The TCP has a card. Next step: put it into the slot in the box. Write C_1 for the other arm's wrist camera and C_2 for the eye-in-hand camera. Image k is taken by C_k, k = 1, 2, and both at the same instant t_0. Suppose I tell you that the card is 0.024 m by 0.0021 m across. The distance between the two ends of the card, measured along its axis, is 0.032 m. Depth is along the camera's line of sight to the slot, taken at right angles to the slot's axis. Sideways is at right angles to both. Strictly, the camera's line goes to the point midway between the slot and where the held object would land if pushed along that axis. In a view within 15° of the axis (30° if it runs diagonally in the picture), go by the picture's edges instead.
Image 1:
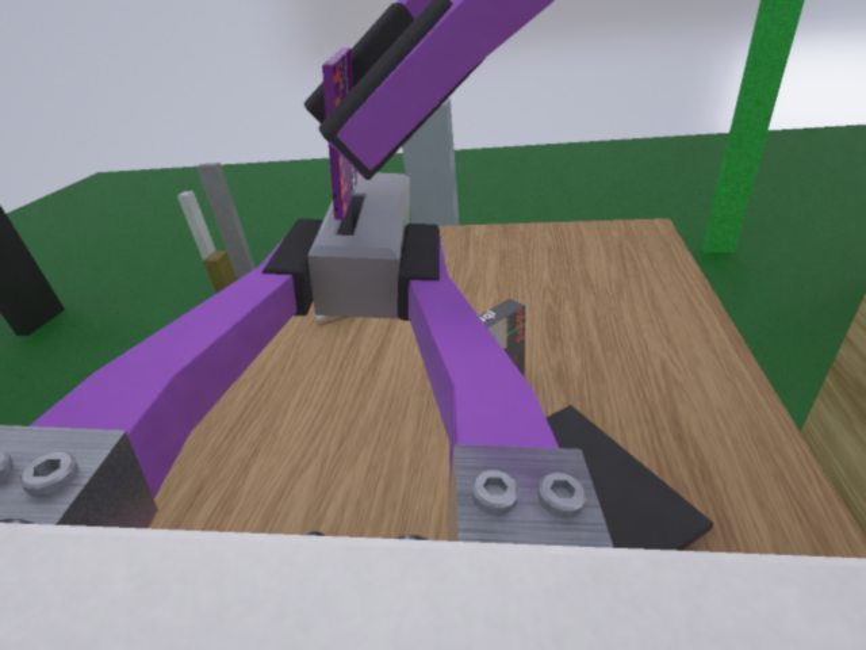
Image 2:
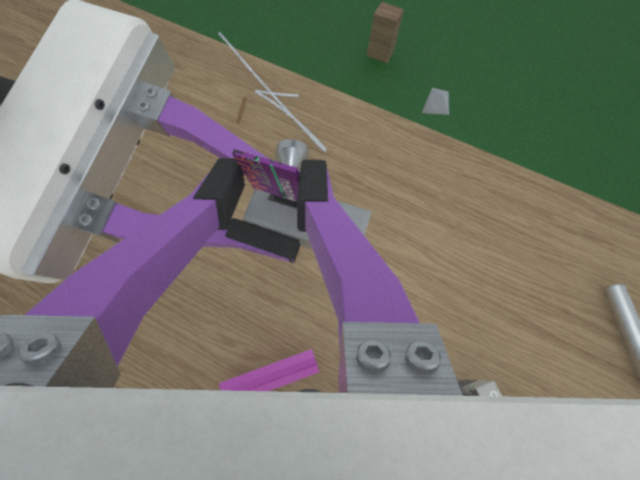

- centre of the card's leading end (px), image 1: (346, 200)
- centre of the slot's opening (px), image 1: (351, 212)
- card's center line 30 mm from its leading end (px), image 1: (338, 65)
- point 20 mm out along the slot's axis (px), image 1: (346, 135)
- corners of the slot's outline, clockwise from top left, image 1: (350, 193), (365, 194), (352, 234), (335, 233)
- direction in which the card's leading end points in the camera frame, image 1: [-0.03, 0.80, 0.60]
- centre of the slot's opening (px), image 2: (295, 203)
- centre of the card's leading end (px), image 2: (279, 194)
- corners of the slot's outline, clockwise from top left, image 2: (270, 190), (325, 207), (322, 216), (267, 199)
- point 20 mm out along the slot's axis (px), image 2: (289, 185)
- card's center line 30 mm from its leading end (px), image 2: (265, 162)
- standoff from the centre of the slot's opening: 6.3 mm
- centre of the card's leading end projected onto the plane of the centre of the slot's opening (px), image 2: (281, 199)
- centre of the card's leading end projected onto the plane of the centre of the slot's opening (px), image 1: (348, 223)
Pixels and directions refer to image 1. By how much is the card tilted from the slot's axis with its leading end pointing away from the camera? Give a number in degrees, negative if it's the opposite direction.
0
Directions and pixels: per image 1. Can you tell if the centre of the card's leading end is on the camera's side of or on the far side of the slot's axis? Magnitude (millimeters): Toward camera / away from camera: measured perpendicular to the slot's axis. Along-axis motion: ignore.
camera's side, 6.8 mm
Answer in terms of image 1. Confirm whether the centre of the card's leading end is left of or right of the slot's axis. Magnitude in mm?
left, 1.0 mm
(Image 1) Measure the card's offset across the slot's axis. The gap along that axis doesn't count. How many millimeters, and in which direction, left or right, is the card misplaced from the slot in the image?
1.0 mm, left
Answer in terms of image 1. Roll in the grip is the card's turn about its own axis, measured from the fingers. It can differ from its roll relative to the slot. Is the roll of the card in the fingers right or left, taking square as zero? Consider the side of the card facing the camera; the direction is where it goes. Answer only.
left
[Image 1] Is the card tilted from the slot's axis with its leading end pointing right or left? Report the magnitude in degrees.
0°
